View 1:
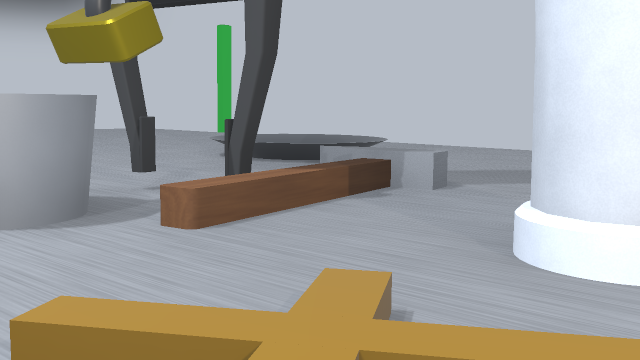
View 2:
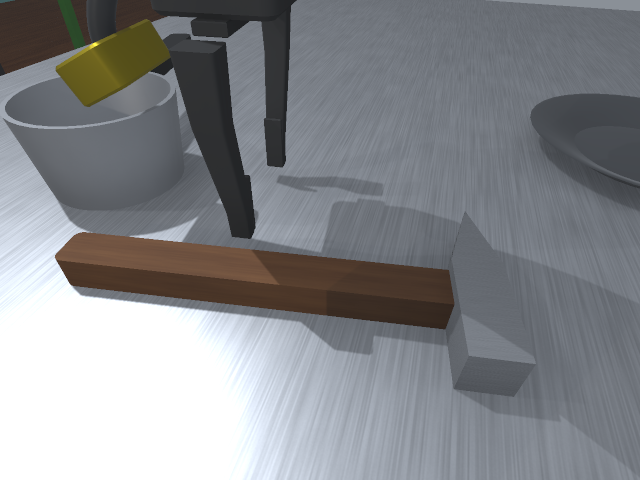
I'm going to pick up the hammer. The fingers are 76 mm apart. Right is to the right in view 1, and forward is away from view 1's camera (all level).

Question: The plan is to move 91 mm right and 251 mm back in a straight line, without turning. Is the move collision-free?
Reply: No.
